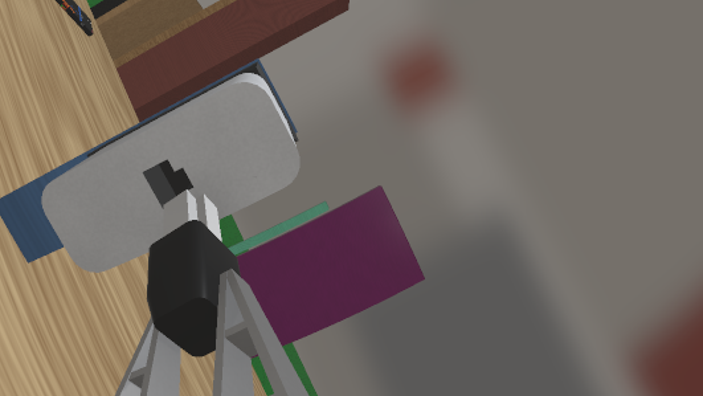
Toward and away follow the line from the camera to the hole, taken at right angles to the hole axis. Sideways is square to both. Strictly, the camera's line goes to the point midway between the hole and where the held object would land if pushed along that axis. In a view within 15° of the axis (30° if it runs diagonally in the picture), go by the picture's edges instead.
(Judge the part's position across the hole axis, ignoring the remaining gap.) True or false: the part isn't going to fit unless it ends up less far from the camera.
True

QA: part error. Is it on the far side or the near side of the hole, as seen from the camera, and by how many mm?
Far side, 2 mm

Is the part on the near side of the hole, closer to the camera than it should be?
No

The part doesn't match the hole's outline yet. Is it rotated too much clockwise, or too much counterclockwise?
It's rotated too much counterclockwise.

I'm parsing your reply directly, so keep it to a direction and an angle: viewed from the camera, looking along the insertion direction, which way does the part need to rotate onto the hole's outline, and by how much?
clockwise 8°

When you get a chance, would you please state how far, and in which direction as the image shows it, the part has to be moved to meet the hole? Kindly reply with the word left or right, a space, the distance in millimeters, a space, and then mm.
left 8 mm

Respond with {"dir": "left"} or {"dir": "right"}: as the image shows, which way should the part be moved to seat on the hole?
{"dir": "left"}

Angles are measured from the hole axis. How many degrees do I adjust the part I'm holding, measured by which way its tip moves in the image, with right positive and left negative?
16°

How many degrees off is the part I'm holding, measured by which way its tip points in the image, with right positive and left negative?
-16°

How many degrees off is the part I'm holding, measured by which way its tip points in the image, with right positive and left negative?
-16°

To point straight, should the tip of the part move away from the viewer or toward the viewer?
away
